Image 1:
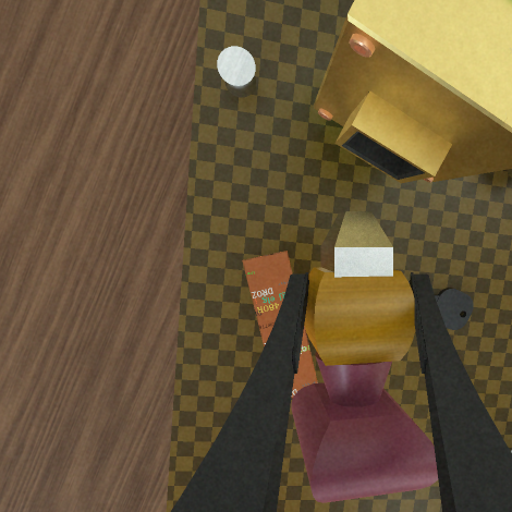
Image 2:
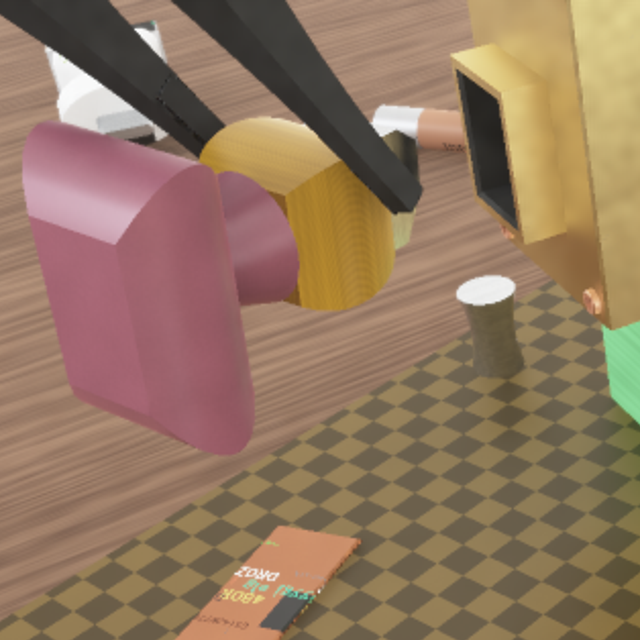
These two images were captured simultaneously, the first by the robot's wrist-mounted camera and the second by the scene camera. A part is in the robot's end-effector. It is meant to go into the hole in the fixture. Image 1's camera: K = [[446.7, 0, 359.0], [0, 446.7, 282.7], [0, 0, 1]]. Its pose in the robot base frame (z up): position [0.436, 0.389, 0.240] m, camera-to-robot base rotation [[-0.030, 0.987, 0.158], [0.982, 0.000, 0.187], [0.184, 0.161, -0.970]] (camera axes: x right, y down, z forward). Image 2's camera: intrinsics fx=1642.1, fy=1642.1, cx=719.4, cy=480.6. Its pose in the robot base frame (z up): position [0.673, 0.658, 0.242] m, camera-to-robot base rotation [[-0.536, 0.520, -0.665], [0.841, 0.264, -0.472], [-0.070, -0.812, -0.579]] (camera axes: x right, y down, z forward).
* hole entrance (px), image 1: (379, 158)
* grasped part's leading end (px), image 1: (354, 212)
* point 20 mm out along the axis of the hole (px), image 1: (350, 213)
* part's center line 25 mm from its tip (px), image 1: (354, 290)
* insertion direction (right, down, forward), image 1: [0.48, -0.88, -0.06]
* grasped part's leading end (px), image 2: (403, 160)
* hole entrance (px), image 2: (487, 149)
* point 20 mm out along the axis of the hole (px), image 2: (403, 174)
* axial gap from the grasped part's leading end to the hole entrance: 19.5 mm
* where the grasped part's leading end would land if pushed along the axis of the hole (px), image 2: (486, 137)
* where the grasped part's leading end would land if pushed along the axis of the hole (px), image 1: (383, 158)
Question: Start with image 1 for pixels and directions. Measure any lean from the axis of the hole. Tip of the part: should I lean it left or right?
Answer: Right.
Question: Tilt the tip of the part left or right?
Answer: Right
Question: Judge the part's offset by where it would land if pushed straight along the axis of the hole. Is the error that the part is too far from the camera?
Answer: No
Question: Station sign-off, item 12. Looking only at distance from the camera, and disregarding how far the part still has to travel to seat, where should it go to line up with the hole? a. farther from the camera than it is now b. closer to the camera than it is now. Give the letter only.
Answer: a
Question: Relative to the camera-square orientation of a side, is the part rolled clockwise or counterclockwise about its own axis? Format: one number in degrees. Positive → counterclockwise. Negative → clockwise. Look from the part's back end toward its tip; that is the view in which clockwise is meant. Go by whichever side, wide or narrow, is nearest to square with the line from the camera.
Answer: -13
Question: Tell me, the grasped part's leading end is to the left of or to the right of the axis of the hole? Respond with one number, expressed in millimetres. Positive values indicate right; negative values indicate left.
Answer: 1.1
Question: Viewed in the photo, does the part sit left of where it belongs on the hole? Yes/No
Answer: No
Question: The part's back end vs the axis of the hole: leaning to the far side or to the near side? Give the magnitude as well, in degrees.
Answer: 0 deg
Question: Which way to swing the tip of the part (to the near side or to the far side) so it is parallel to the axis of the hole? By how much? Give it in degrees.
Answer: 0 deg
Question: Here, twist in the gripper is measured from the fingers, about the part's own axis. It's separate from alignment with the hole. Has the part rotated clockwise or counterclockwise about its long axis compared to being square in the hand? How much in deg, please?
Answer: 14 deg clockwise
